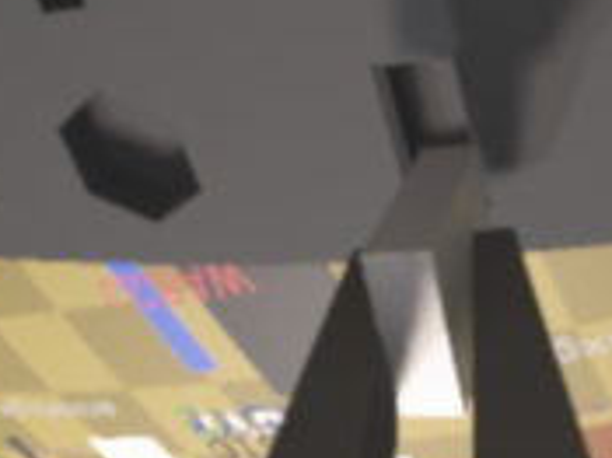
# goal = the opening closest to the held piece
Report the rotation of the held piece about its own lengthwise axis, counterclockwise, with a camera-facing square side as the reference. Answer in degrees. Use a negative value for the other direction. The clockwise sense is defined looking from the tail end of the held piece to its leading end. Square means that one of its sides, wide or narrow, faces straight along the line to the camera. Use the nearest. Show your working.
Across its leading end, its midline runs from (436, 219) to (489, 216)
Square to the camera, that would run from (436, 208) to (488, 227)
So it's rolled about 28° counterclockwise
Answer: +28
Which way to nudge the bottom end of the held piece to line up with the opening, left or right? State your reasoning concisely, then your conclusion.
Leading end at (462, 217), opening at (433, 138)
Gap along the axis ≈ 11.9 mm
Pushed straight in, it lands at (468, 180)
Its miss has a component of 42.4 px right
Scale that way ≈ 4.96 px/mm
Offset = 42.4 / 4.96 = 8.5 mm
Answer: left
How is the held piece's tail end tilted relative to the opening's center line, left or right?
left
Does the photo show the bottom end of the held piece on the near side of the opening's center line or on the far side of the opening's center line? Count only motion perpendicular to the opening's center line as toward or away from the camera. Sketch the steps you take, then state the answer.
Leading end at (462, 217), opening at (433, 138)
Gap along the axis ≈ 11.9 mm
Pushed straight in, it lands at (468, 180)
Its miss has a component of 34.5 px to the far side
Scale that way ≈ 3.91 px/mm
Offset = 34.5 / 3.91 = 8.8 mm
Answer: far side
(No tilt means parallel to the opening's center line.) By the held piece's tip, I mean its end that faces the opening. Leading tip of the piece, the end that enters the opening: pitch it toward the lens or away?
Toward the lens
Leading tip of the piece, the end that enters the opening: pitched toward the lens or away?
Away
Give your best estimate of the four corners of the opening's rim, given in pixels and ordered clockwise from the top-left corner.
(381, 70), (450, 62), (481, 199), (418, 204)
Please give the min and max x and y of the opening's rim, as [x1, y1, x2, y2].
[381, 62, 481, 204]
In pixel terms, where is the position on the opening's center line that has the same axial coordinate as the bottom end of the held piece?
(425, 174)
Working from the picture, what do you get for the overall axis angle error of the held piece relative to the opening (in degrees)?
14
